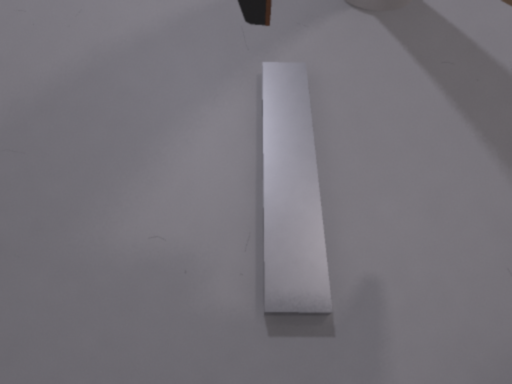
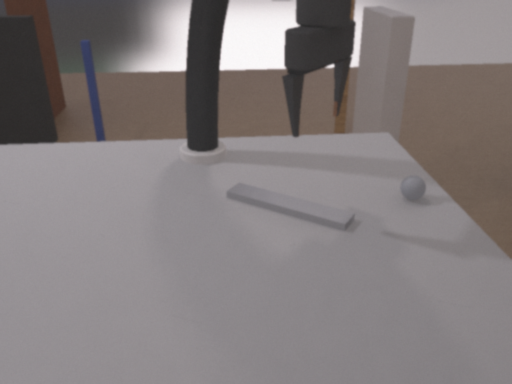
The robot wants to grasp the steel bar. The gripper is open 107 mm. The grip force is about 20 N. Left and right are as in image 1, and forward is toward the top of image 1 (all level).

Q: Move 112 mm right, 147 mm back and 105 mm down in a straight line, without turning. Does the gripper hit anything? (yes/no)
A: no
